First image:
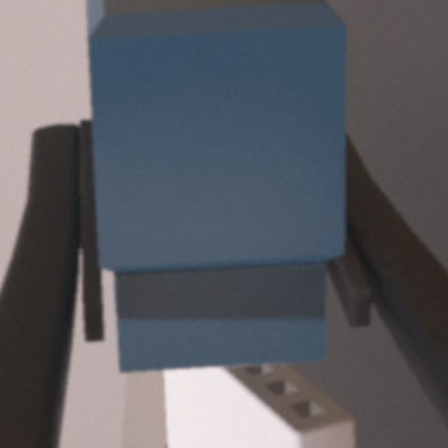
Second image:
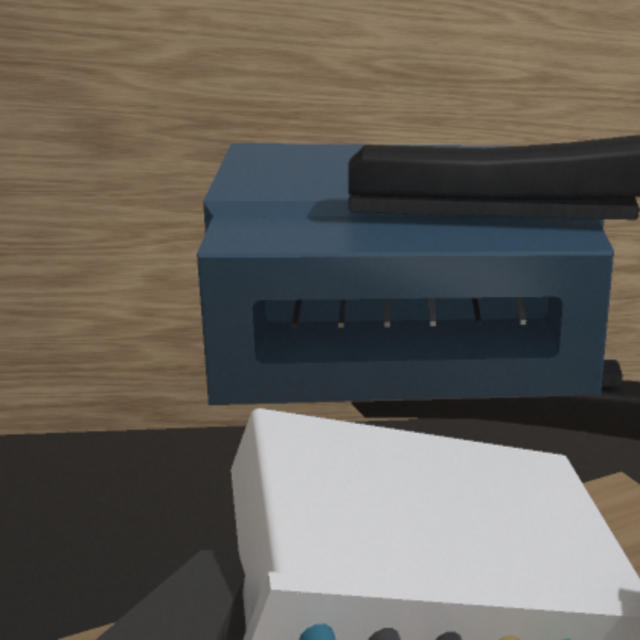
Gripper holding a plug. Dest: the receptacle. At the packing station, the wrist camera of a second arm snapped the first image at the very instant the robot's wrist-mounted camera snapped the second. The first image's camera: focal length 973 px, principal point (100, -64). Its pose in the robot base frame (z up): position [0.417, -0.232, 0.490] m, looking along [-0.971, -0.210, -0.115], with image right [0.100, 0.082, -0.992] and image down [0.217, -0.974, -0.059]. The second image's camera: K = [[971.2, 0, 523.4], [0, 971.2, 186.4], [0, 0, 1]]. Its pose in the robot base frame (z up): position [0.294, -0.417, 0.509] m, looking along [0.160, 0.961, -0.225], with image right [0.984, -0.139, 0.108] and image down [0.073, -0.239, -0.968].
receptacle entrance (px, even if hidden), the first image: (193, 240)
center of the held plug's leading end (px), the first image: (246, 359)
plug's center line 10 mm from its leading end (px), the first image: (249, 431)
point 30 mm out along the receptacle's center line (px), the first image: (199, 434)
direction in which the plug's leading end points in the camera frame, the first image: [-0.05, -1.00, -0.02]
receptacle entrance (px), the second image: (410, 330)
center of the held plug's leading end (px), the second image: (409, 463)
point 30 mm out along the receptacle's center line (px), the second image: (415, 477)
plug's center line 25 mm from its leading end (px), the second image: (469, 626)
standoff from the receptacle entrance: 18.7 mm
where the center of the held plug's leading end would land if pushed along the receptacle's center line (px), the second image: (407, 375)
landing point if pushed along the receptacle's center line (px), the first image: (244, 235)
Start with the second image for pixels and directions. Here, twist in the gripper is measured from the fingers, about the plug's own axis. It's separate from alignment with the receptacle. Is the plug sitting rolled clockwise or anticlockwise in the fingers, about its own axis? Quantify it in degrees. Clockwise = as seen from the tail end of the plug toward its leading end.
clockwise, 19°
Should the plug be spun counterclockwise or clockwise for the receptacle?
Counterclockwise
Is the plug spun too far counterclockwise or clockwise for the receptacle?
Clockwise
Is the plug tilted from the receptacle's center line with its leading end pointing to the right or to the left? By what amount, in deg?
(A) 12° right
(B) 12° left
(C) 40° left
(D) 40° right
B
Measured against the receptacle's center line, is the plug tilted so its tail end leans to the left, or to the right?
right
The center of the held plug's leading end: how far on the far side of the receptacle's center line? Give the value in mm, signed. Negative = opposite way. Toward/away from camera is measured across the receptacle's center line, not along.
6.8
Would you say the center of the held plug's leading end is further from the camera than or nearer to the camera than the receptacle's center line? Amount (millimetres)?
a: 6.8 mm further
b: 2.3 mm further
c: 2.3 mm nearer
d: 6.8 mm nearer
a
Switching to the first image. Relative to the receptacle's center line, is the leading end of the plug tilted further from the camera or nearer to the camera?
further
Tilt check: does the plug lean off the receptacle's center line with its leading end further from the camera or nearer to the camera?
further
